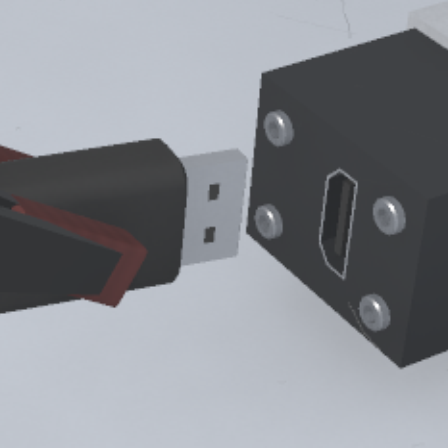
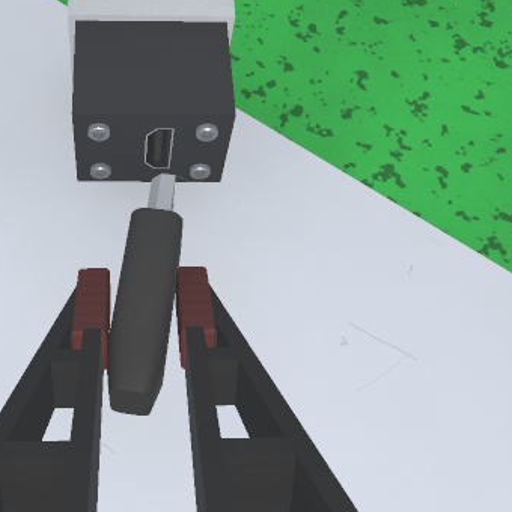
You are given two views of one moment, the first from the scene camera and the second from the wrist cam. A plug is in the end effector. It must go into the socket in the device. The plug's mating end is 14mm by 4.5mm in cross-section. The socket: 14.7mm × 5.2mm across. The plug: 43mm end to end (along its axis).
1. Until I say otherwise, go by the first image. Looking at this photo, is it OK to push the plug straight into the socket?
Not yet. Tilt the plug's back end 7.9° toward the bottom of the picture and 5.5° toward the viewer, pivoting on its tip. Turn it 2.3° clockwise, as seen from its back end. Move the plug 7 mm toward the bottom of the picture and 6 mm away from the viewer. Then slide it straight in.
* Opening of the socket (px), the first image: (337, 220)
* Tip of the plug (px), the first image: (235, 199)
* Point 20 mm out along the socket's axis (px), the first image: (208, 264)
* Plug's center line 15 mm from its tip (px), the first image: (123, 217)
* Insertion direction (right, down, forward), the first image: [0.88, -0.26, 0.39]
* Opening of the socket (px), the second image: (158, 149)
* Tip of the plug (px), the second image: (163, 193)
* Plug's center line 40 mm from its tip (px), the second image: (132, 386)
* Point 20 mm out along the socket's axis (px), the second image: (160, 228)
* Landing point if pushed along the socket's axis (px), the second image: (160, 125)
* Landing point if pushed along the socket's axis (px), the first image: (344, 163)
